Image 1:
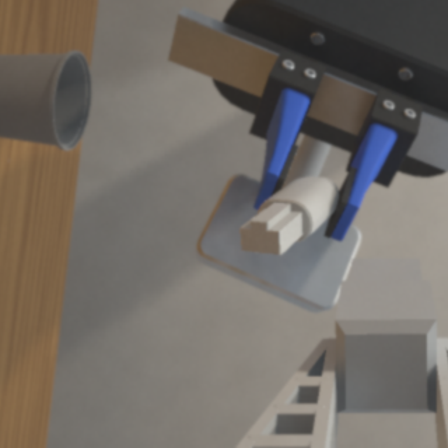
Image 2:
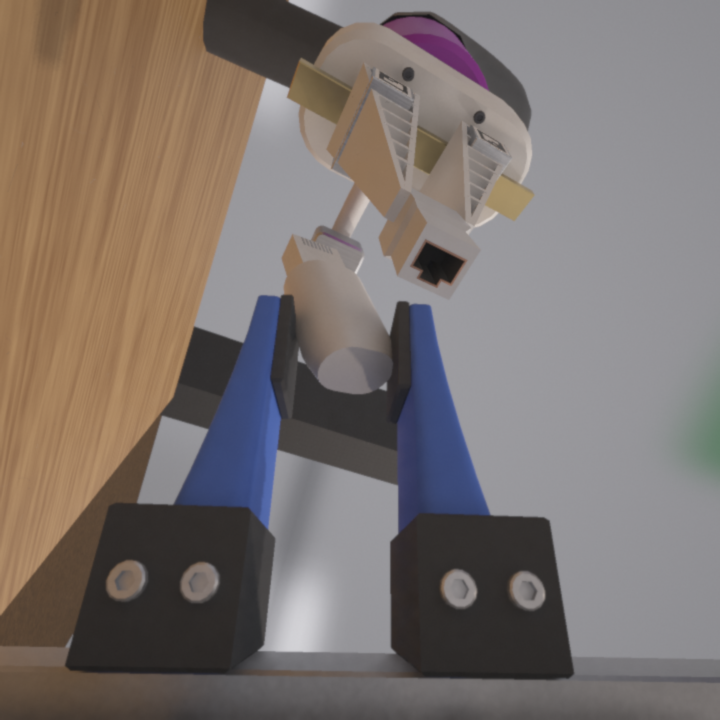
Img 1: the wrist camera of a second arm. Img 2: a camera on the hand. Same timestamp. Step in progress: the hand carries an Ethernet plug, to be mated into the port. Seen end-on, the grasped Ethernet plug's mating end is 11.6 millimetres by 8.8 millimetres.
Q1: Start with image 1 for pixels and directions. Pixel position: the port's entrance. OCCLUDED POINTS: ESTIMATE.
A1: (385, 289)
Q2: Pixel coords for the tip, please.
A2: (259, 241)
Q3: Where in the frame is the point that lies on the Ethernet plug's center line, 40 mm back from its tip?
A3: (317, 193)
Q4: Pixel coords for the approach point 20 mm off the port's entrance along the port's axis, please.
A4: (385, 260)
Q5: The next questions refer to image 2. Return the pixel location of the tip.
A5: (309, 253)
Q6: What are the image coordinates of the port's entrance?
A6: (438, 263)
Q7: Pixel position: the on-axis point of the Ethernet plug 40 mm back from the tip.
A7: (354, 366)
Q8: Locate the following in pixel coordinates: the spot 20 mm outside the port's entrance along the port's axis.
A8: (455, 293)
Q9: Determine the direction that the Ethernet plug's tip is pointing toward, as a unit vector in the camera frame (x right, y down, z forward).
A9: [-0.29, -0.65, 0.71]
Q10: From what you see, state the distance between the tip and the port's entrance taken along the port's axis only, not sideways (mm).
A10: 11.1 mm
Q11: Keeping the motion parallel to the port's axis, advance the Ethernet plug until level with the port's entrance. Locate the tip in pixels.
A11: (311, 238)
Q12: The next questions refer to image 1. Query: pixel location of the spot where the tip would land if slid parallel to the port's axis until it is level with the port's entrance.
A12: (251, 256)
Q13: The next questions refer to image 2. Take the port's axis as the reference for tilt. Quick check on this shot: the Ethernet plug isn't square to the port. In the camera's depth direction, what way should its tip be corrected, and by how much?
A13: Away from the camera, 14°
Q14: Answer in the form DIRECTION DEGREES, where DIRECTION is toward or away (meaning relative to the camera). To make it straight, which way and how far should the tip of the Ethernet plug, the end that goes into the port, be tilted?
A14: away 14
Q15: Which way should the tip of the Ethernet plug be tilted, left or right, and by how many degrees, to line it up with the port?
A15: Right, 10 degrees
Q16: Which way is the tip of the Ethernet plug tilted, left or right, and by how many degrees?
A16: Left, 10 degrees
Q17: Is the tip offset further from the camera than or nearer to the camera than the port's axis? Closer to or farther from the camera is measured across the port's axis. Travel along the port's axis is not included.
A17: nearer
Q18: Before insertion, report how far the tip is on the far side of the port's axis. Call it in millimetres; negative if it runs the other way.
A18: -15.2
